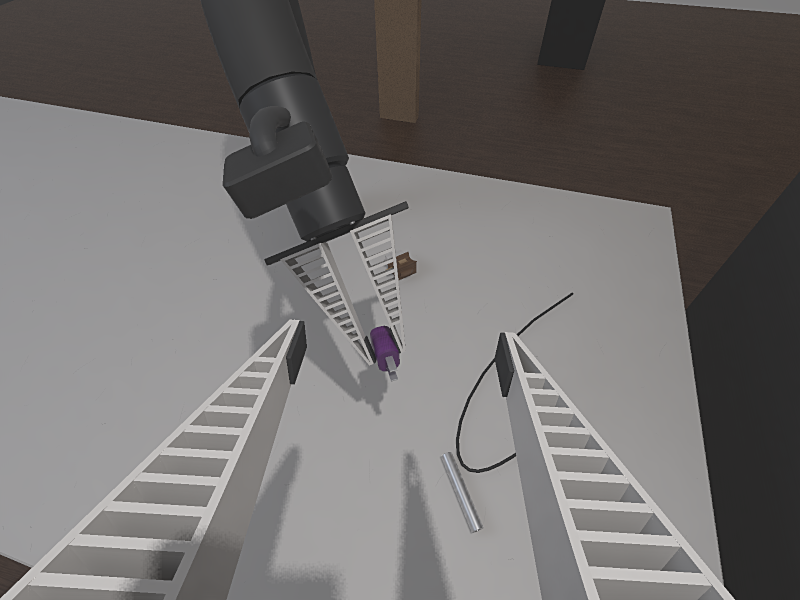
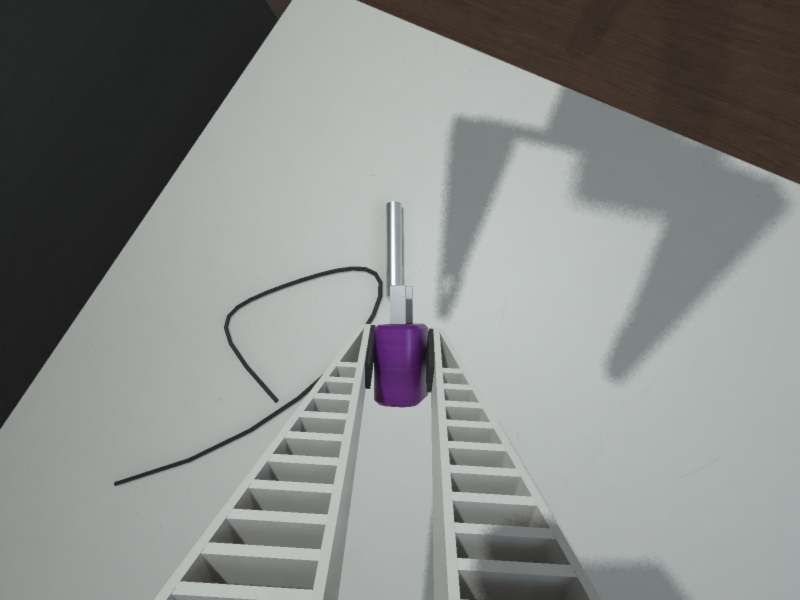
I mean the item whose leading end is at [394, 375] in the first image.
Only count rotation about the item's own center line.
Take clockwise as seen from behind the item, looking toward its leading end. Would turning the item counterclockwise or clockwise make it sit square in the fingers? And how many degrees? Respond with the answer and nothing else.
Clockwise, 15°
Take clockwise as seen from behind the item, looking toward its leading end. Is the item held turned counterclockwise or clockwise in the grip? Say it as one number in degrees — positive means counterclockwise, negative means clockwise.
15
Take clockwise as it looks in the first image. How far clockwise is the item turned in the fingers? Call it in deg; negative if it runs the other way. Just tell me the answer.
15
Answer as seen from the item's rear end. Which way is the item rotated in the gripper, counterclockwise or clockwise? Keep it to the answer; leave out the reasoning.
Counterclockwise
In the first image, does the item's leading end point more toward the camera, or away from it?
Toward
